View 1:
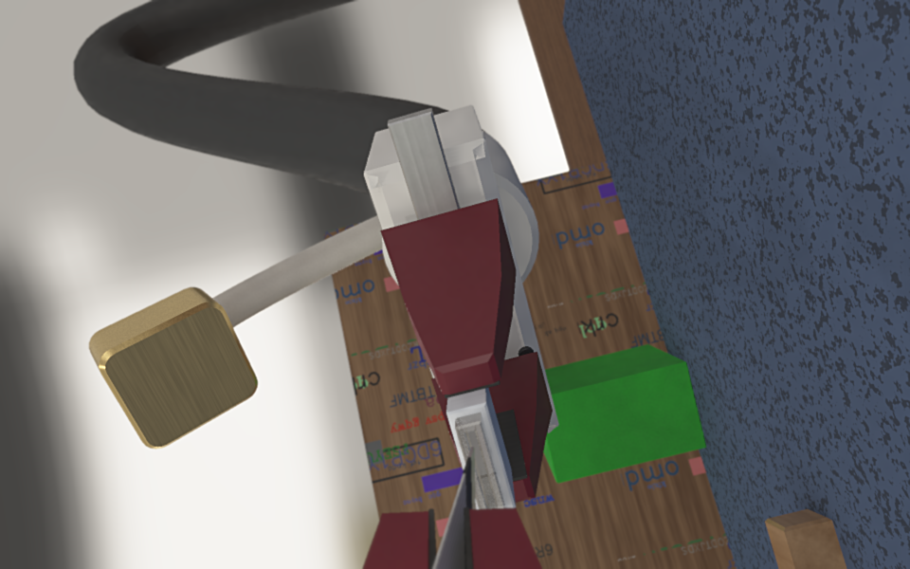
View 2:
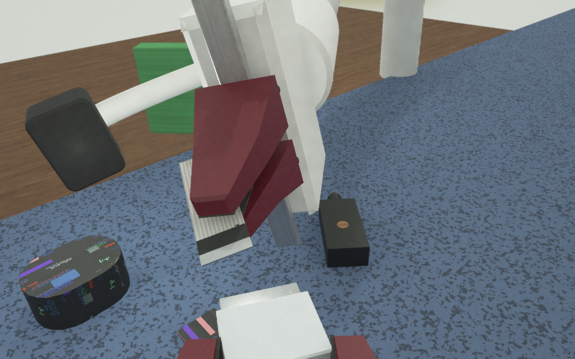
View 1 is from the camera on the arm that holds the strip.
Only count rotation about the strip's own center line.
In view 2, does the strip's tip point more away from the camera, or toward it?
toward
